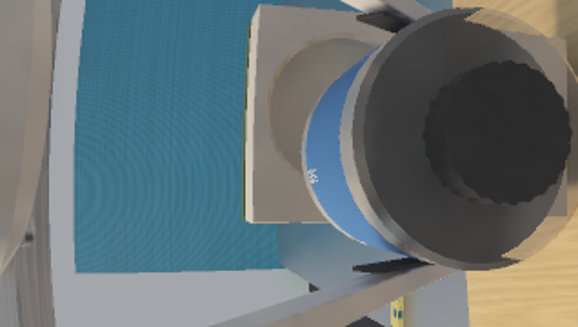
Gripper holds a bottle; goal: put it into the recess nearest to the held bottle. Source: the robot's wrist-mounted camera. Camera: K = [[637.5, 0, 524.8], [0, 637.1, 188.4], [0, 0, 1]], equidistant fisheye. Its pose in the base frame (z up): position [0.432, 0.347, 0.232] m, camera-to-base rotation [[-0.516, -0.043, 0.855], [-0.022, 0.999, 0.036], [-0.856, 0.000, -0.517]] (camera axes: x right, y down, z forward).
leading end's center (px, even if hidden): (392,154)
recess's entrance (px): (344,111)
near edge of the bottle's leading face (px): (310,181)
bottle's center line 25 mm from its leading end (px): (417,149)
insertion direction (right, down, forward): [-0.52, 0.00, 0.86]
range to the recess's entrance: 28.8 cm
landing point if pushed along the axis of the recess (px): (339,162)
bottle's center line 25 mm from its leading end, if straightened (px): (419,149)
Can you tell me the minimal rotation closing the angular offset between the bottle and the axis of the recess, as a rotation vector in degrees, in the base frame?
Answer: [0, -2, 0]
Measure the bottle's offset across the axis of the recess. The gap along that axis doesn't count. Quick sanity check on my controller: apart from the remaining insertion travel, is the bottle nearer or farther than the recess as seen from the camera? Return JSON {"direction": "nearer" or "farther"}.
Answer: {"direction": "nearer"}
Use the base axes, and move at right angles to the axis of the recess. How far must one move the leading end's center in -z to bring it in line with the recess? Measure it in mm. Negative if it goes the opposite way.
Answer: +2.2
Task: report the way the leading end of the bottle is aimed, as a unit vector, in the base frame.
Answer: [1.00, 0.05, -0.03]
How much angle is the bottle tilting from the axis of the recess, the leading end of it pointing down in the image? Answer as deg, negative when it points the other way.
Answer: +1
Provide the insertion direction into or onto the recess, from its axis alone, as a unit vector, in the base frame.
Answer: [1.00, 0.04, 0.00]
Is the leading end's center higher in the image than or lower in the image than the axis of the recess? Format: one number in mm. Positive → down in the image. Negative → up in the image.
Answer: +21.2
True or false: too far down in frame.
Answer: True
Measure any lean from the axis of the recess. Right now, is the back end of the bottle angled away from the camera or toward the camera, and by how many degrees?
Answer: Toward the camera, 2 degrees
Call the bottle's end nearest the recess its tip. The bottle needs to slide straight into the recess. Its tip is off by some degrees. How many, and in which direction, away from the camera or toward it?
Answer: 2 degrees, away from the camera.
